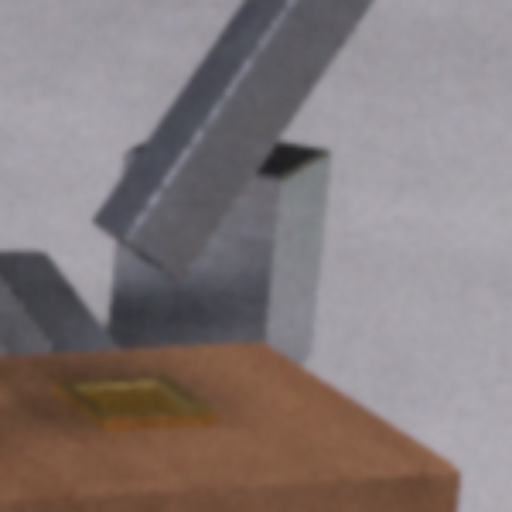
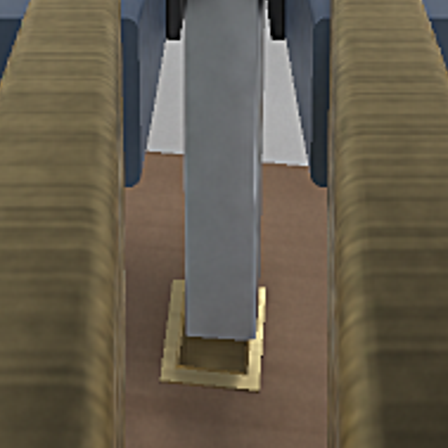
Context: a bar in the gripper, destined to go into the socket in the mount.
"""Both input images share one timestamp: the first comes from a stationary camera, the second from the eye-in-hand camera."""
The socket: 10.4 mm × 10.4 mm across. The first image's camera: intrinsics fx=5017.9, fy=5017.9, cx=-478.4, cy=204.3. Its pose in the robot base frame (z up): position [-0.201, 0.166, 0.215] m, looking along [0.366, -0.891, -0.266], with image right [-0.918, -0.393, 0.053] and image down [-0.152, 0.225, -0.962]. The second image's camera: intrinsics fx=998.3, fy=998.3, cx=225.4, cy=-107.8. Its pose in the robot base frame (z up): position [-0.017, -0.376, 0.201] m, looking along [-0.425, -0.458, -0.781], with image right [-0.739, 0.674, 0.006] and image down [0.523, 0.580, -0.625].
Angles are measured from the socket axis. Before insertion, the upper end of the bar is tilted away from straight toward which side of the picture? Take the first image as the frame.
Right

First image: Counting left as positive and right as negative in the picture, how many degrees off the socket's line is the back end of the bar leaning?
-29.2°

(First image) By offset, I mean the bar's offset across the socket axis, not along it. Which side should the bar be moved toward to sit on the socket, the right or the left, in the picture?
right

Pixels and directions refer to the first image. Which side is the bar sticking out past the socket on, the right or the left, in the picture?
left

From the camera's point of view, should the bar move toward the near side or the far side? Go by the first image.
Toward the far side.

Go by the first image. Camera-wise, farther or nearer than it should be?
Nearer

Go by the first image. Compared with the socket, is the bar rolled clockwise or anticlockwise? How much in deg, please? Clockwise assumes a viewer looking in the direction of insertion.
Clockwise, 0.1 degrees

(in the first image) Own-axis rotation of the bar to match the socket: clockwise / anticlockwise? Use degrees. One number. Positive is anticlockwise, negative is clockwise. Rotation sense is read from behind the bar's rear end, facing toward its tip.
0.1

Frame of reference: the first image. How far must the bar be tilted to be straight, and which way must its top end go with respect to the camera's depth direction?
20.9 degrees, top end toward the camera

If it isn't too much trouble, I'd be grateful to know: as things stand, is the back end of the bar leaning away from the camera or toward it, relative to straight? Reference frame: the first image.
Away
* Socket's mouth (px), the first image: (134, 396)
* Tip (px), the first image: (136, 250)
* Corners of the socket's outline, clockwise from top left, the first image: (78, 386), (154, 382), (191, 407), (114, 412)
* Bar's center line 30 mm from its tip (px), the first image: (275, 48)
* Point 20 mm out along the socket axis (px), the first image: (148, 241)
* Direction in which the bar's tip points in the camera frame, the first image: [-0.57, 0.82, -0.02]
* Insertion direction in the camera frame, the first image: [-0.05, 0.96, 0.27]
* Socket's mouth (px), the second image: (214, 332)
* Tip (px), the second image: (223, 314)
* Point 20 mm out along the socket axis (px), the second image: (214, 294)
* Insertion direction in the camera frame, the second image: [-0.01, 0.62, 0.78]
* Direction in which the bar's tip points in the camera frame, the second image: [-0.01, 0.96, 0.28]
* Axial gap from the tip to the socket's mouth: 19 mm
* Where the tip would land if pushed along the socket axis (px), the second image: (222, 349)
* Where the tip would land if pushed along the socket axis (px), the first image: (122, 401)
